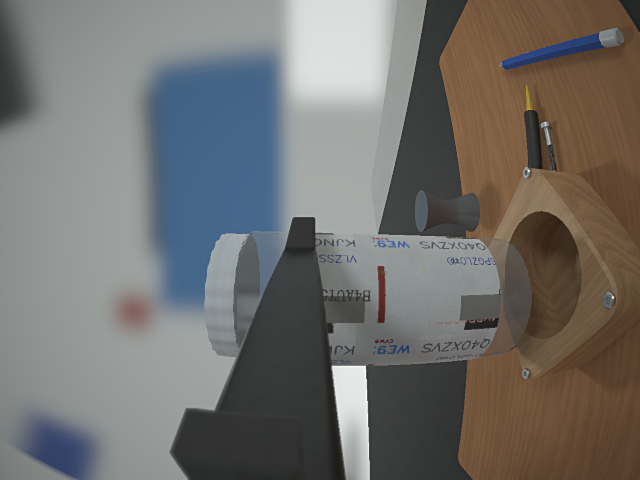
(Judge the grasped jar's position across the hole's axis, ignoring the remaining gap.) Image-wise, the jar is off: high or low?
Low
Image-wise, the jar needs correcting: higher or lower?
Higher
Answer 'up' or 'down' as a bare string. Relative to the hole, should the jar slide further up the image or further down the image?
up
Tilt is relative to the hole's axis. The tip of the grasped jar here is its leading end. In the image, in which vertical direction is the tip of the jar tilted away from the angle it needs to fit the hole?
Down
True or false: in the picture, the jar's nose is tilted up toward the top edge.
False
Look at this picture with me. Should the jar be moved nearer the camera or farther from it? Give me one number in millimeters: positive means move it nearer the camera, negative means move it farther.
+18 mm
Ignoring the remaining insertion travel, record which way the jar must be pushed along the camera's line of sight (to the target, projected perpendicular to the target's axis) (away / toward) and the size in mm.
Toward, 18 mm
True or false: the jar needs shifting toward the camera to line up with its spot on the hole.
True
